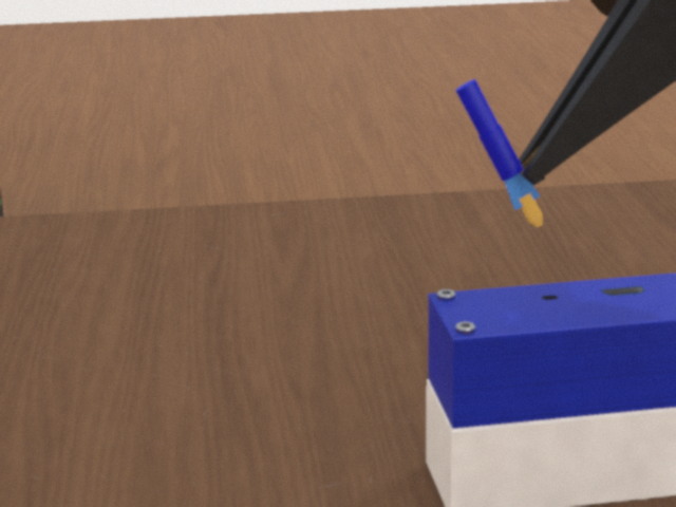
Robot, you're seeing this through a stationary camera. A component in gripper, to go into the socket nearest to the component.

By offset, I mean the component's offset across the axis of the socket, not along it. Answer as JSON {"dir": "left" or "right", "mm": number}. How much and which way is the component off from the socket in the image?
{"dir": "left", "mm": 5}
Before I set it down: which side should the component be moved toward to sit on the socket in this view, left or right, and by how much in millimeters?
Right, 5 millimeters
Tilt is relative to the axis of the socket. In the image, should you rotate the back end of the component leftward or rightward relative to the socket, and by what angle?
Rightward, 27°
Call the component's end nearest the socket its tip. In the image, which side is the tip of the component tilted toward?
Right
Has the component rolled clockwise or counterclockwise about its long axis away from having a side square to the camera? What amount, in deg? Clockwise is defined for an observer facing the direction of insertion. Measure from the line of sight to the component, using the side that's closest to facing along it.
Hard to tell from this view: somewhere between 15° clockwise and 15° counterclockwise. A closer look or another angle would help.
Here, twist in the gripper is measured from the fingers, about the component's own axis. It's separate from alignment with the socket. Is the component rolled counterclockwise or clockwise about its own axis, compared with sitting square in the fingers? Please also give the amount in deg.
Unclear from this view: somewhere between 18° clockwise and 12° counterclockwise. A closer look or another angle would help.
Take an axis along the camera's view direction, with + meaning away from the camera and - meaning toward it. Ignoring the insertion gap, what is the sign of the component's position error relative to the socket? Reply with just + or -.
-
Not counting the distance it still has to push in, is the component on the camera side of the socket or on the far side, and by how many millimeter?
On the camera side, 2 mm.
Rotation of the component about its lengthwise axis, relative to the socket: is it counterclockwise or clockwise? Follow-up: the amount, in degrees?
Can't tell exactly from this view: somewhere between 17° clockwise and 13° counterclockwise. A closer look or another angle would help.
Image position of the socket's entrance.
(549, 297)
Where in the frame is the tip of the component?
(539, 225)
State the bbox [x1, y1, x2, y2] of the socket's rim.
[541, 295, 558, 299]
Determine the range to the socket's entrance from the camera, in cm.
51.6 cm
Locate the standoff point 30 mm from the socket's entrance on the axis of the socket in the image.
(552, 220)
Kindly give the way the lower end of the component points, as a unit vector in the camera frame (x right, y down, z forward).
[0.48, 0.82, 0.30]
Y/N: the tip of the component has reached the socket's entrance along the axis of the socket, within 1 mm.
no
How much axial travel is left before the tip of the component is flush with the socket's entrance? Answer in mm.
29 mm
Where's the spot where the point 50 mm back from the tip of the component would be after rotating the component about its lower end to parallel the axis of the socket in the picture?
(544, 89)
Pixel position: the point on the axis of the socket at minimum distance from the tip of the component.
(552, 224)
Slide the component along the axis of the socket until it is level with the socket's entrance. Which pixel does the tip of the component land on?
(536, 298)
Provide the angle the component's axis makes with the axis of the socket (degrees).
28°
